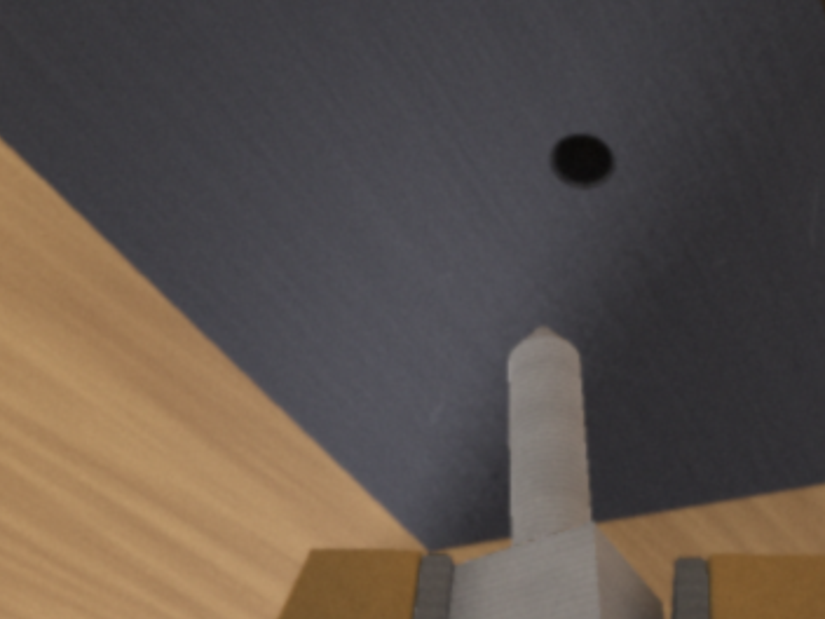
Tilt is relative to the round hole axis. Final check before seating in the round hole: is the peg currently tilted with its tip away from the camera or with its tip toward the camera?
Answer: It is tilted with its tip 3° away from the camera.

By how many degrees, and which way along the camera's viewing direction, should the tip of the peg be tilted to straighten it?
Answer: 3° toward the camera

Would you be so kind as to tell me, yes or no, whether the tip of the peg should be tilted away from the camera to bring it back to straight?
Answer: No

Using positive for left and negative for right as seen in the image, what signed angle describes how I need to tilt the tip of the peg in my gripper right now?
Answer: -11°

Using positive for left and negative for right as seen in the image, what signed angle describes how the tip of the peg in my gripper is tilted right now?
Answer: 11°

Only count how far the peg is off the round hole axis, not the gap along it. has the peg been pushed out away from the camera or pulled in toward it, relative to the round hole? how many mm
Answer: pulled in toward the camera, 5.4 mm
